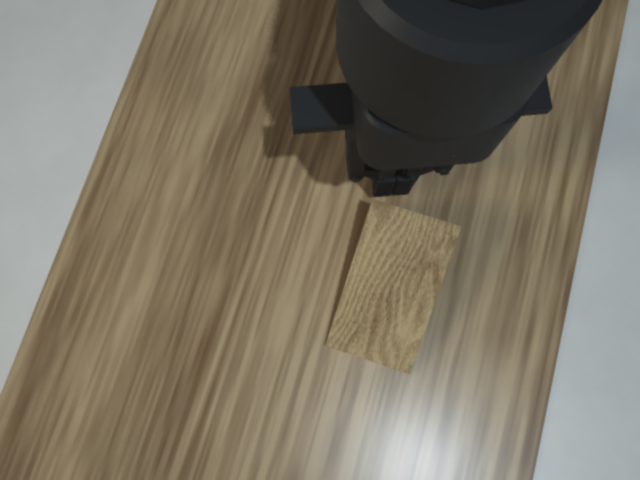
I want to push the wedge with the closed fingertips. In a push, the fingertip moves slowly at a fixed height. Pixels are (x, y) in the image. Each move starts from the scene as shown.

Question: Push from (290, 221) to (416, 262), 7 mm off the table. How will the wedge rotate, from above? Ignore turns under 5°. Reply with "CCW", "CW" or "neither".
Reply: CW

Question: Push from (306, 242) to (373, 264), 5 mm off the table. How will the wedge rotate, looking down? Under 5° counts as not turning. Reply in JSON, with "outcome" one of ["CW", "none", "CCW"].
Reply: {"outcome": "none"}

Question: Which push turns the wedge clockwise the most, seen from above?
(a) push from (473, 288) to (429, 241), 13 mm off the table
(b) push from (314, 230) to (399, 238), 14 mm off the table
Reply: (b)
